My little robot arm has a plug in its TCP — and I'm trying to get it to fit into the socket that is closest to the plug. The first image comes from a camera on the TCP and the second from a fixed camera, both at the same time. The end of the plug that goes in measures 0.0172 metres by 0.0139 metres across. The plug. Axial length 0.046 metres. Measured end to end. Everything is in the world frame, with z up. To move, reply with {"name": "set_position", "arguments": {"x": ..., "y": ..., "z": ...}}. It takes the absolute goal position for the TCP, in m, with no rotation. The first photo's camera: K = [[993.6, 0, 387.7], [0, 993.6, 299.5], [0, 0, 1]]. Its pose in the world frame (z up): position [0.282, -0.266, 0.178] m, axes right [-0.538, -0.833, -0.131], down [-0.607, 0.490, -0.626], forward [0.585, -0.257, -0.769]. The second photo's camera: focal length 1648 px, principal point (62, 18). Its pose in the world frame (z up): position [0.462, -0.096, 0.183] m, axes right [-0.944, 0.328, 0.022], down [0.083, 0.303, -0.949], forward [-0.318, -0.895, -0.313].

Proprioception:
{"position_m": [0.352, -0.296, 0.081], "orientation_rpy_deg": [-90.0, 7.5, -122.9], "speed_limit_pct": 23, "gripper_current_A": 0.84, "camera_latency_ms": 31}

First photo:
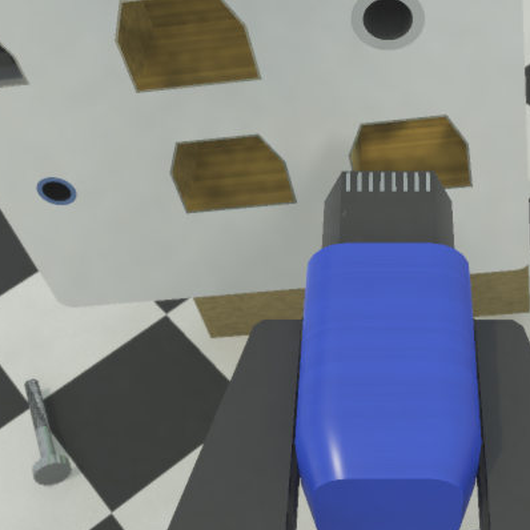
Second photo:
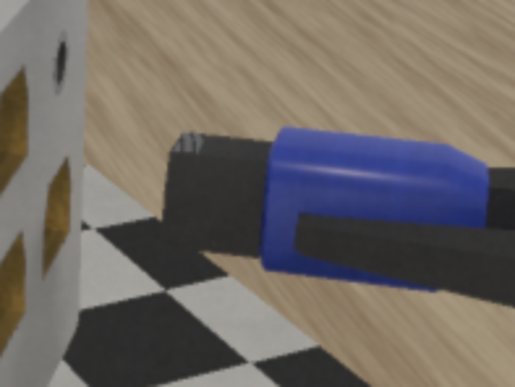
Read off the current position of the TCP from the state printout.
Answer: [0.352, -0.296, 0.081]
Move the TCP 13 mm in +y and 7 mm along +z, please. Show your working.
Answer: Now at [0.352, -0.296, 0.081]
Move by [0.000, 0.013, 0.007]
x: 0.352 + 0.000 = 0.352
y: -0.296 + 0.013 = -0.283
z: 0.081 + 0.007 = 0.088
So: {"name": "set_position", "arguments": {"x": 0.352, "y": -0.283, "z": 0.088}}
